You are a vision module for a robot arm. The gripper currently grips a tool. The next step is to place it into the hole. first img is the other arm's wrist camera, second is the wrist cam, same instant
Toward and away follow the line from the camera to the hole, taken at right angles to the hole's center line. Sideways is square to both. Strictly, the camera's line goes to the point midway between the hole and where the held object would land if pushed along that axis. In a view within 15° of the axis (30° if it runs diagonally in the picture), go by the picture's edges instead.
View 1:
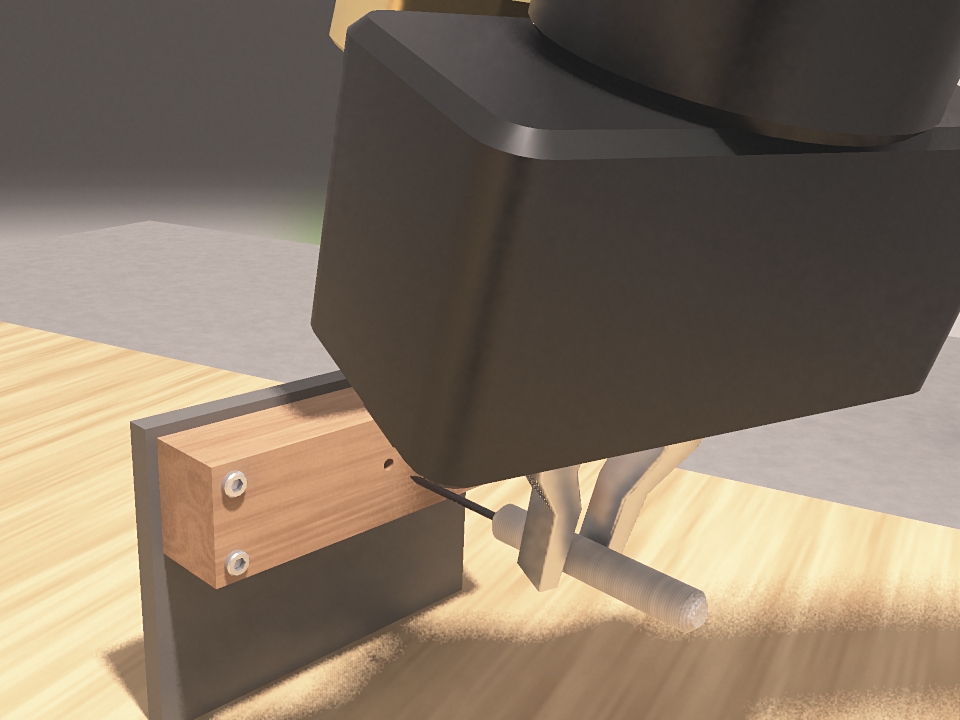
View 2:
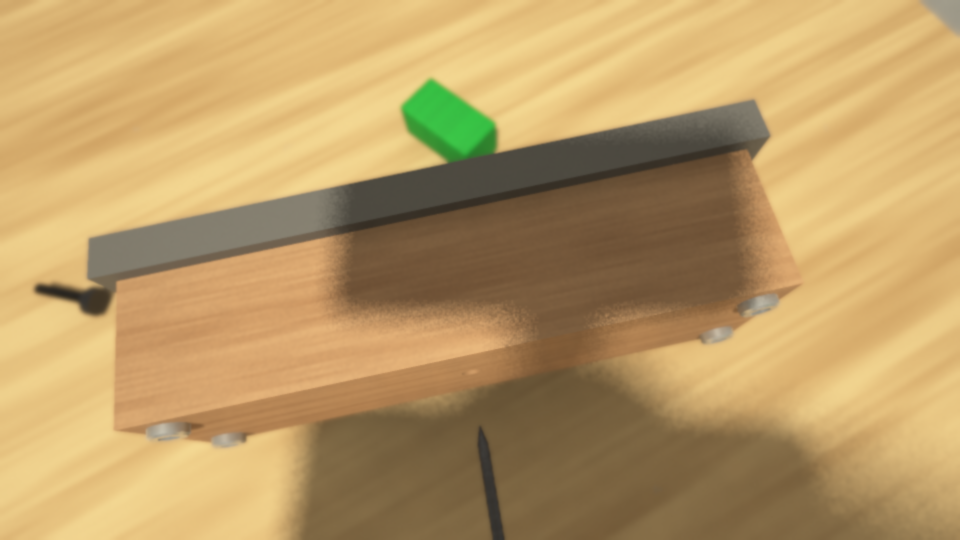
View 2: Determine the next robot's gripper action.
It's lined up and straight, so push it straight in.
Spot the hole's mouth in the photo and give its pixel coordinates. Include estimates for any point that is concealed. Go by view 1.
(388,464)
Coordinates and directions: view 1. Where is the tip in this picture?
(410,476)
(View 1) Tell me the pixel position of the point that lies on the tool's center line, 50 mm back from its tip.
(548,542)
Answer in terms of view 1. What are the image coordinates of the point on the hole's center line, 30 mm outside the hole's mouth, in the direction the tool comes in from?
(466,499)
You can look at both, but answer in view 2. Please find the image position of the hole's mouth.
(471,372)
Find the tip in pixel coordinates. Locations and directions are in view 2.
(479,425)
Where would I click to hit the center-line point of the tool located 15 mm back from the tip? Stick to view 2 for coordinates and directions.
(495,518)
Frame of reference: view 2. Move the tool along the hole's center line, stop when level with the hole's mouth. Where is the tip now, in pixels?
(469,372)
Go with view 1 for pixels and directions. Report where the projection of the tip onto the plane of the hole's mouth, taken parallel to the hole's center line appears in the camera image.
(387,466)
